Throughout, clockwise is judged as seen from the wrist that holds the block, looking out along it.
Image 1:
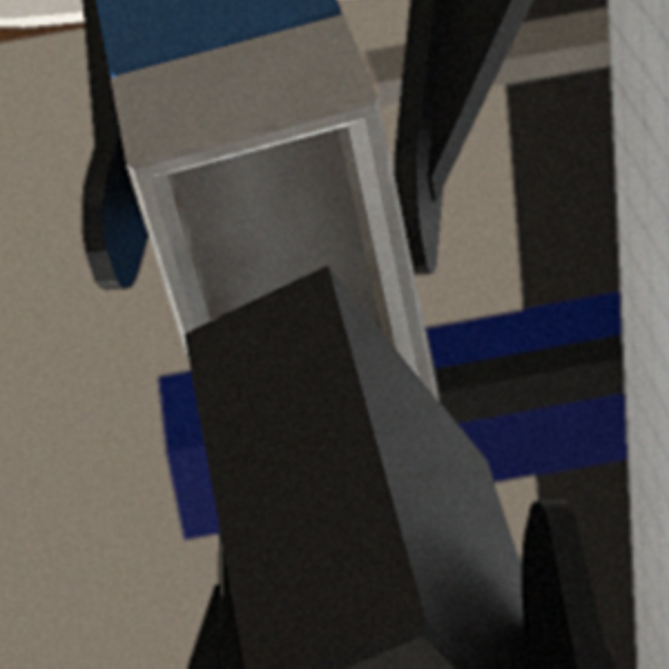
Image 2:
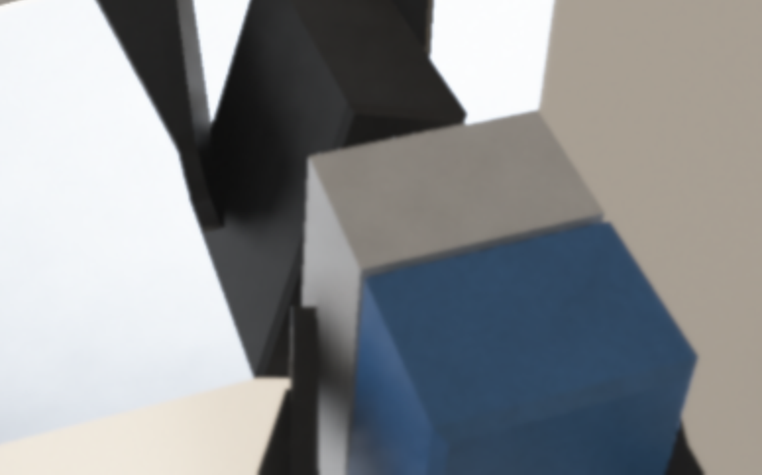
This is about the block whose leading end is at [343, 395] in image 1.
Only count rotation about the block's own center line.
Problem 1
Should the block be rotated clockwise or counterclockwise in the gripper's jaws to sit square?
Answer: clockwise
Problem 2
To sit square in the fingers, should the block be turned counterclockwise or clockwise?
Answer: clockwise
